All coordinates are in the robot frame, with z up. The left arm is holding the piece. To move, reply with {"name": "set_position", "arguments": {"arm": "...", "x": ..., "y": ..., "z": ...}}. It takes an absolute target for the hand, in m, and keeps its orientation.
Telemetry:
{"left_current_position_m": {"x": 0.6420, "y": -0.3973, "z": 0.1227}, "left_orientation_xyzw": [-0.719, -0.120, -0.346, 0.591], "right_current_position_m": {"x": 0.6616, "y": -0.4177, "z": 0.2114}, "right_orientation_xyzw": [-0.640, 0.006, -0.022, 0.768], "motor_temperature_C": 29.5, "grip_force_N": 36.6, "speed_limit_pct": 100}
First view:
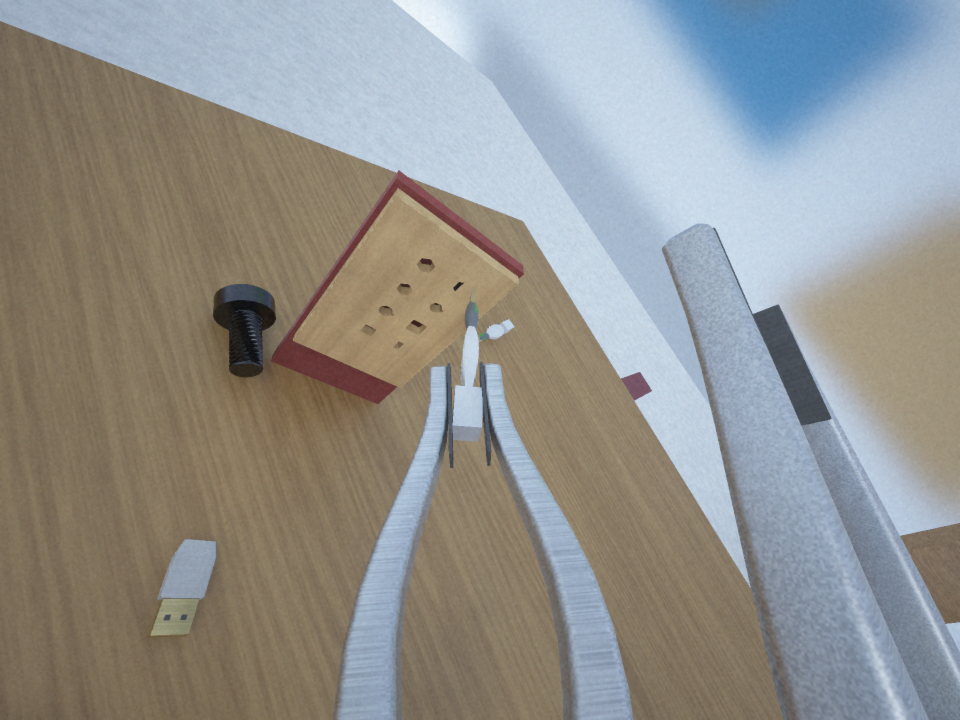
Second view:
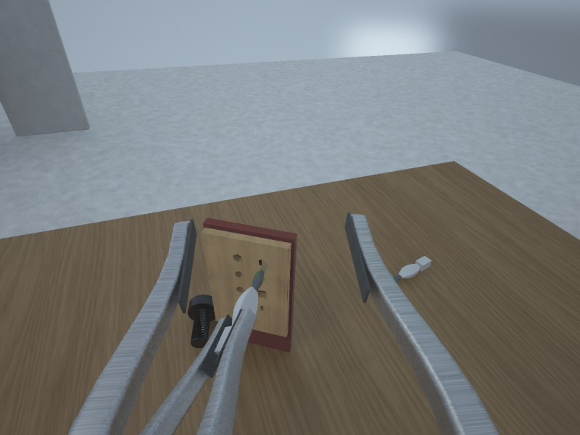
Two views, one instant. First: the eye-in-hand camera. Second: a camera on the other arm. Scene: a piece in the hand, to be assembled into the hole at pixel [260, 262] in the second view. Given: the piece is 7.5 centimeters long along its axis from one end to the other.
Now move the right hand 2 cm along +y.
{"name": "set_position", "arguments": {"arm": "right", "x": 0.6616, "y": -0.3977, "z": 0.2114}}

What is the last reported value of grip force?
36.6 N
